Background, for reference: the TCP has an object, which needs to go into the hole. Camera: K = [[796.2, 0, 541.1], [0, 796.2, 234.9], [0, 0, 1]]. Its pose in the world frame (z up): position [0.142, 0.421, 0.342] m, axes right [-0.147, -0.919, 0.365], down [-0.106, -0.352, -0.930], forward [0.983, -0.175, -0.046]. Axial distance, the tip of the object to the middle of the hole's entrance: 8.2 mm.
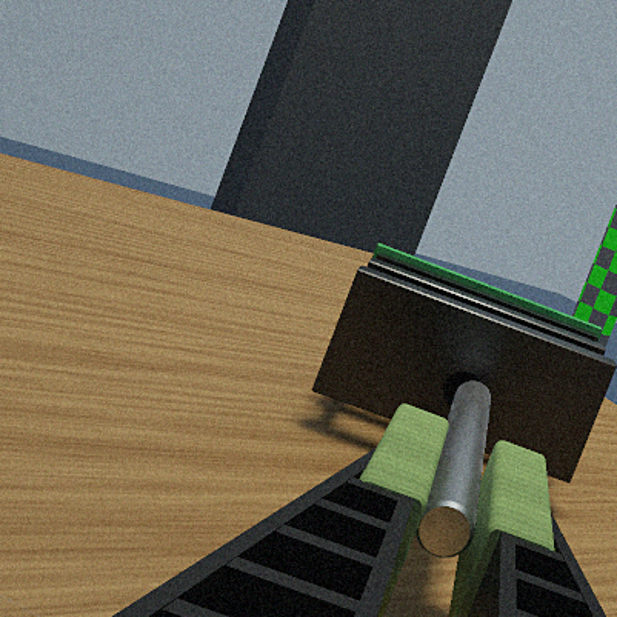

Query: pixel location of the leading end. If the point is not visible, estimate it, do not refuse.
(472, 398)
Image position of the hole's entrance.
(462, 390)
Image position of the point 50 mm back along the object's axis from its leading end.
(457, 469)
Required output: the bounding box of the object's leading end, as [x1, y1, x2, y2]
[457, 382, 488, 413]
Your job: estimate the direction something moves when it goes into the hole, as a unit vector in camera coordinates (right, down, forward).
[-0.07, -0.08, 0.99]
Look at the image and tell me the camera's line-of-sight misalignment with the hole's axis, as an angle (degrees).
15°
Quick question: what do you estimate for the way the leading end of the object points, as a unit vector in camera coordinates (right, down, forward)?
[-0.03, -0.06, 1.00]
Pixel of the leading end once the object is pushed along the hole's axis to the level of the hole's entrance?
(473, 389)
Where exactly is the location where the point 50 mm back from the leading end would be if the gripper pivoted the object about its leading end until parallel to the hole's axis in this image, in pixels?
(467, 473)
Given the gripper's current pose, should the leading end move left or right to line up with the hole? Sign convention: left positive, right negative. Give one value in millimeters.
3
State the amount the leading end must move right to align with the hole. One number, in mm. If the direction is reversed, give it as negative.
-3
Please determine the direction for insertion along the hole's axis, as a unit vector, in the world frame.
[1.00, -0.09, 0.00]
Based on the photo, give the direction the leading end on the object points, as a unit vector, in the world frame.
[0.99, -0.13, 0.00]
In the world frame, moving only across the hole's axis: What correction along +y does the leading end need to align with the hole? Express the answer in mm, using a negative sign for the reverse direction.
3
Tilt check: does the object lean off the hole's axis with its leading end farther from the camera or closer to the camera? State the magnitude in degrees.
Farther, 1°
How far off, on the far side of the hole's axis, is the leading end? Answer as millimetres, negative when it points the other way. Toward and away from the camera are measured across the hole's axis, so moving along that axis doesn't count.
-1
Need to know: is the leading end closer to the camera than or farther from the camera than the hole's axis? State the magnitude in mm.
Closer, 1 mm
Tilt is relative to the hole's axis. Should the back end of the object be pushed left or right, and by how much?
Right, 2°
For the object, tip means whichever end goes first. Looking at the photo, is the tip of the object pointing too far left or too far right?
It's pointing too far right.
